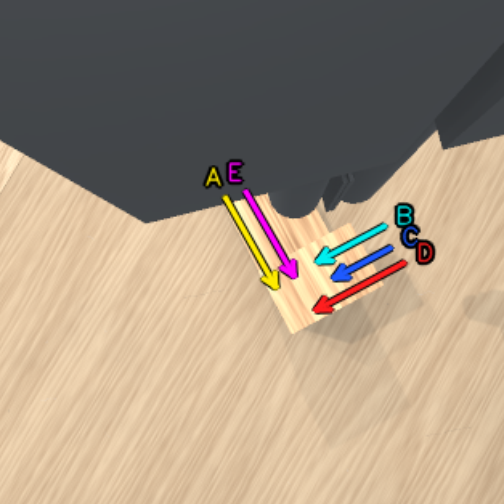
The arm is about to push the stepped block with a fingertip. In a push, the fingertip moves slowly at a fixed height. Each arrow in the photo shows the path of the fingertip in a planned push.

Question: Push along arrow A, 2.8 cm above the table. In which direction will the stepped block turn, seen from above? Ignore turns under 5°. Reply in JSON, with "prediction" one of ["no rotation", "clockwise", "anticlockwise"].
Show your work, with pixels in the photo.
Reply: The push goes from (225, 197) to (275, 286).
In the photo, it goes mostly down.
The center of mass is at (304, 265).
The push's line passes left of the center of mass.
Pushing down, left of the center of mass, turns it counterclockwise.
Answer: {"prediction": "anticlockwise"}
